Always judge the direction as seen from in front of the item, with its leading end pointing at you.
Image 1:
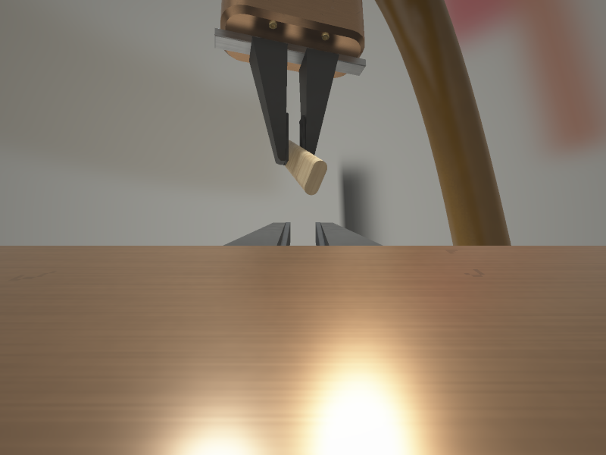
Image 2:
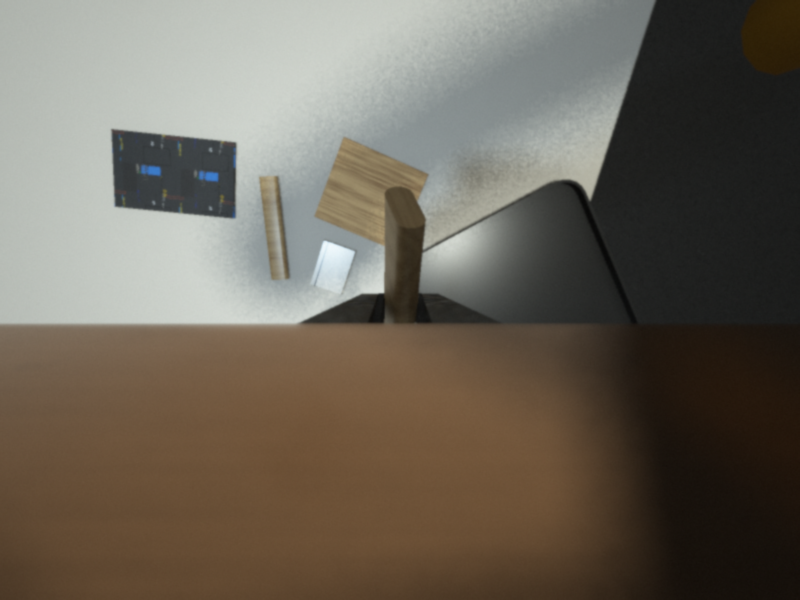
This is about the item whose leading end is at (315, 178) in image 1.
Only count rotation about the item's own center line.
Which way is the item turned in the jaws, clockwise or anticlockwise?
Clockwise
